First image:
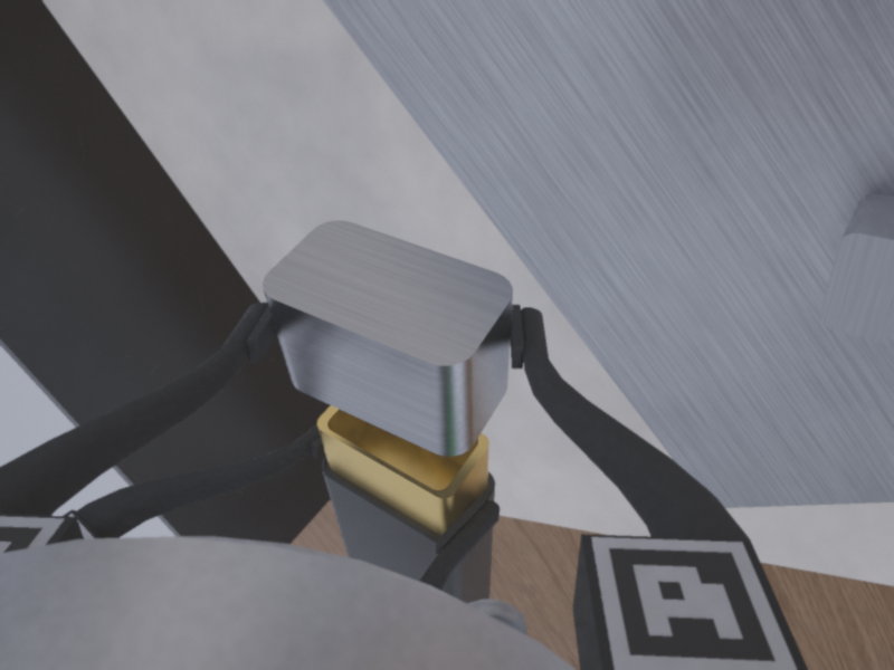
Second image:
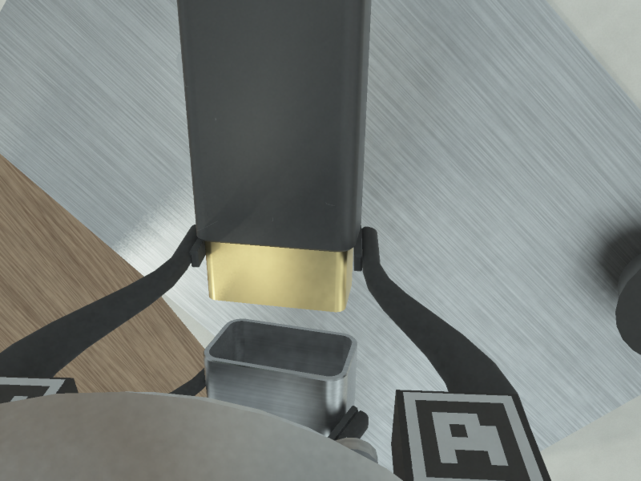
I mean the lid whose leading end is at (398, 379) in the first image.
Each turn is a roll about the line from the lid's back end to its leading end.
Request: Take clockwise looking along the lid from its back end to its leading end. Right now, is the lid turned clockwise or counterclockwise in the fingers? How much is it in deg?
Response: clockwise, 26 deg
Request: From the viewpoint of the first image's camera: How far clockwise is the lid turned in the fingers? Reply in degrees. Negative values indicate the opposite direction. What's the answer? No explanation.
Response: +26
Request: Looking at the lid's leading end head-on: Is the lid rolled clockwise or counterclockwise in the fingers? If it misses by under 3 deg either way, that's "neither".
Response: counterclockwise
